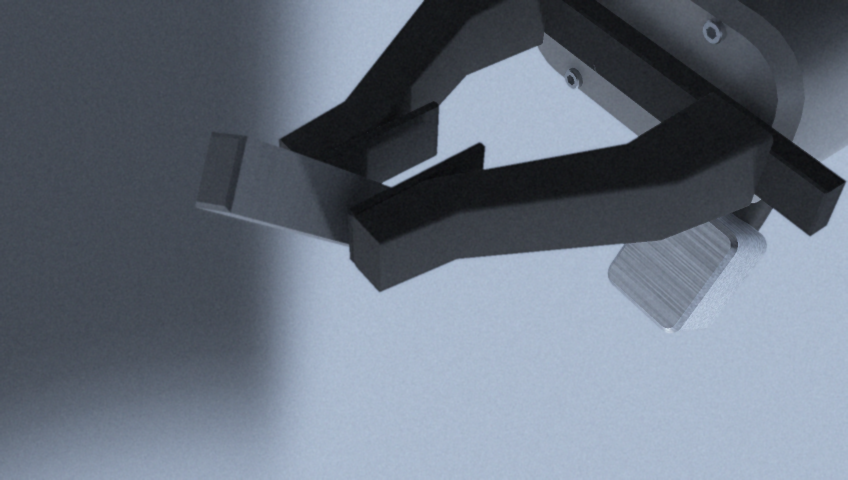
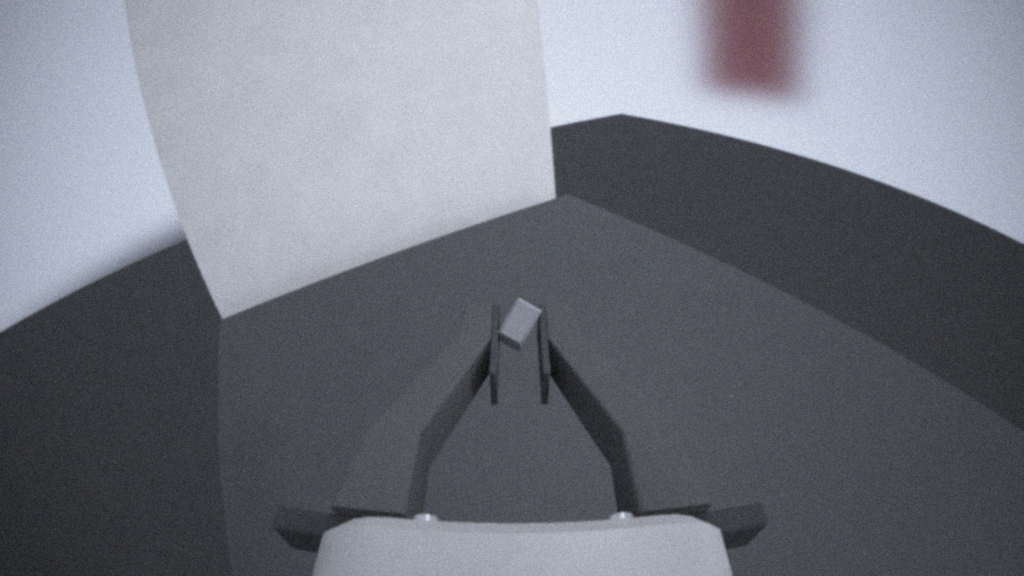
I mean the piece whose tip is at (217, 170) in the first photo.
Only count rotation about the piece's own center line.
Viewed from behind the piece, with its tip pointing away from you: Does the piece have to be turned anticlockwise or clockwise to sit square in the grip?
Anticlockwise
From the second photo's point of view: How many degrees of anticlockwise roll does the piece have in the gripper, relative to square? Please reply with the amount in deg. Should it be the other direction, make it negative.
-30
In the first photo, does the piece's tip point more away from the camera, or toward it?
Toward
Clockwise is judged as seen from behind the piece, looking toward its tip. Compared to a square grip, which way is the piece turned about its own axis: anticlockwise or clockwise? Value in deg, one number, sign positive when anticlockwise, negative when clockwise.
-30
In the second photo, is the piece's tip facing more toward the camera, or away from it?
Away
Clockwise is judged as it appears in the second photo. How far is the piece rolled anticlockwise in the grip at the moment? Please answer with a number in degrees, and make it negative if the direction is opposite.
-30
